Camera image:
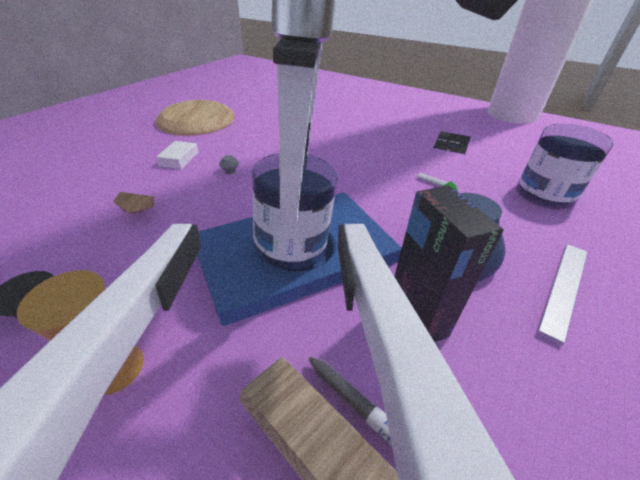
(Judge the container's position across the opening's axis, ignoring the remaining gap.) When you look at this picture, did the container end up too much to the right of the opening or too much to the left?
left
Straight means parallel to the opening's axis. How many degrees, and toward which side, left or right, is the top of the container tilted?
4.7 degrees, right
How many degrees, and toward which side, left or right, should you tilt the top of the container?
4.7 degrees, left
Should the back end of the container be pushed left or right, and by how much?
Left, 4.7°
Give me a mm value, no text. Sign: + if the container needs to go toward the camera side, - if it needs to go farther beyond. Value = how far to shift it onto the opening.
-6
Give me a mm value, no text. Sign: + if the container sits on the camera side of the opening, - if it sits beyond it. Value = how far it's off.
6
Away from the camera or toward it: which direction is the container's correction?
Away from the camera.
